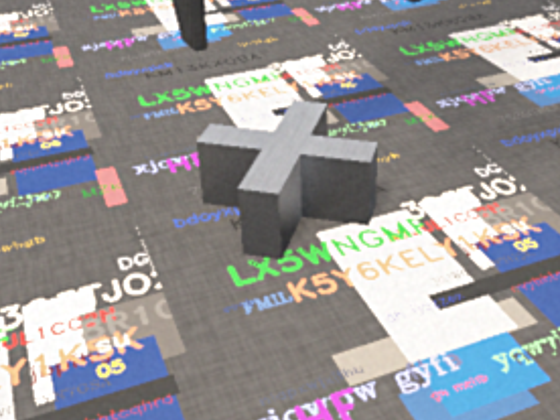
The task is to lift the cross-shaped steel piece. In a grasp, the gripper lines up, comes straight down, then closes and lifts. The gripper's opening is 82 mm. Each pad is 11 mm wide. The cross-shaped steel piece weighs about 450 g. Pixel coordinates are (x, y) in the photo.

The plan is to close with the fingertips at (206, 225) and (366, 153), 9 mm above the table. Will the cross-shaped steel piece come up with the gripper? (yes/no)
yes
